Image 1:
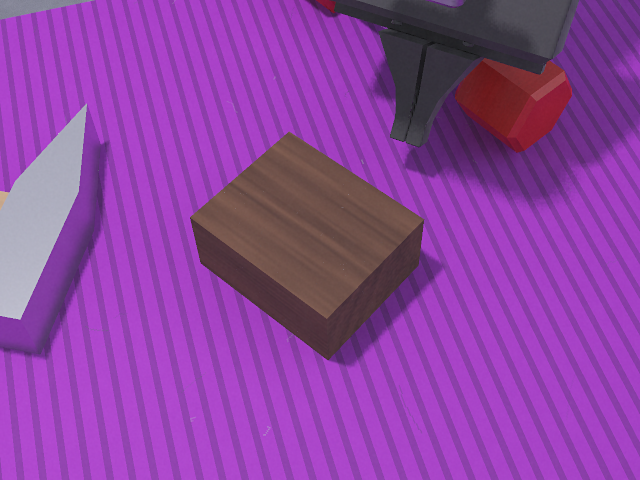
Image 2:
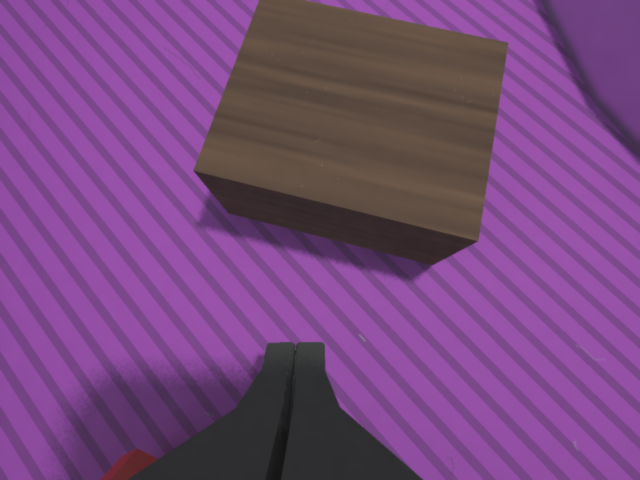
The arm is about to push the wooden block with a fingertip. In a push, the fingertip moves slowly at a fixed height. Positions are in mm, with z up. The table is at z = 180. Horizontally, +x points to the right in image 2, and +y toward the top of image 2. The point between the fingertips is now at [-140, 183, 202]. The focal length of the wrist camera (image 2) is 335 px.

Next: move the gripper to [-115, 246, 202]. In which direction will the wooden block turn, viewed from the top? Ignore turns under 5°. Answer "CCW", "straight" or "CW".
CCW

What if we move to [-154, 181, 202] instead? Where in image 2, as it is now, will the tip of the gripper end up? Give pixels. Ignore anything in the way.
[247, 368]

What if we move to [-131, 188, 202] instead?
[329, 341]
